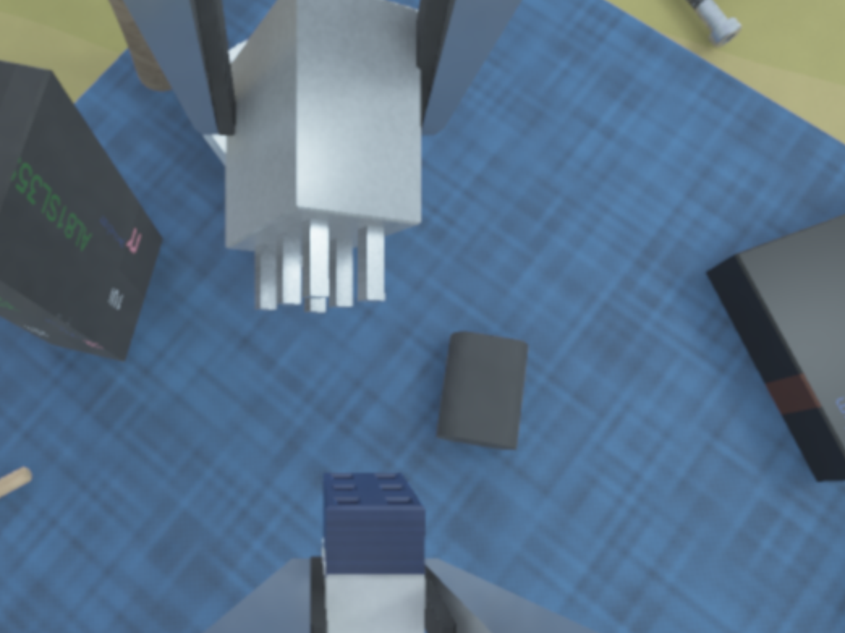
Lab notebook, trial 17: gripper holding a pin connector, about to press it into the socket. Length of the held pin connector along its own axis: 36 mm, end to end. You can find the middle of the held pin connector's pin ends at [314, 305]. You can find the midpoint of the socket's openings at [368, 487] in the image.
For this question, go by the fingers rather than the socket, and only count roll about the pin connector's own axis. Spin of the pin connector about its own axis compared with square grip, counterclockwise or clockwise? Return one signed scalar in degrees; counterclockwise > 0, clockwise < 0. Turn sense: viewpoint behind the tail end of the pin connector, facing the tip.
26
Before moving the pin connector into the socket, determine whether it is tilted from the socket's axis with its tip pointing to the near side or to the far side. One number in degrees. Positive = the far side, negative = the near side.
-4
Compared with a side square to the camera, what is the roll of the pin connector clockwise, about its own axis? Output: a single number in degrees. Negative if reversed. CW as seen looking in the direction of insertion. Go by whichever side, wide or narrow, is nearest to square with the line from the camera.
-27
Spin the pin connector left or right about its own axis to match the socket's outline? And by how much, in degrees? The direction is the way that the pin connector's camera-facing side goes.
Left, 26°
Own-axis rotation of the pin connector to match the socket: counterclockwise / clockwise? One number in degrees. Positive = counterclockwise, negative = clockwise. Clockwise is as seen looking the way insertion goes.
-26
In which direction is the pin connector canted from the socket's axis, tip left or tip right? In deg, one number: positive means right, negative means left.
0
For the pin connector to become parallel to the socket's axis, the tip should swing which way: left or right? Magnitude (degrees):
0°
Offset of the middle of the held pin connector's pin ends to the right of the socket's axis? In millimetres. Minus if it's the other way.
-8.1
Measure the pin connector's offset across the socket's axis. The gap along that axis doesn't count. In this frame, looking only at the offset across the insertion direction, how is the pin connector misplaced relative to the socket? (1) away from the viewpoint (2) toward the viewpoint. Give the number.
2
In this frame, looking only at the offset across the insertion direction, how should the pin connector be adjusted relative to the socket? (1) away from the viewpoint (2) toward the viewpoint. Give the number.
1
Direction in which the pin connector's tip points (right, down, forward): [0.00, 1.00, -0.02]
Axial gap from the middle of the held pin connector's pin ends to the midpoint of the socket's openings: 29.6 mm
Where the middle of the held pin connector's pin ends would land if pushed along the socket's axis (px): [314, 519]
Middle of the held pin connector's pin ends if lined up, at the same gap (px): [369, 309]
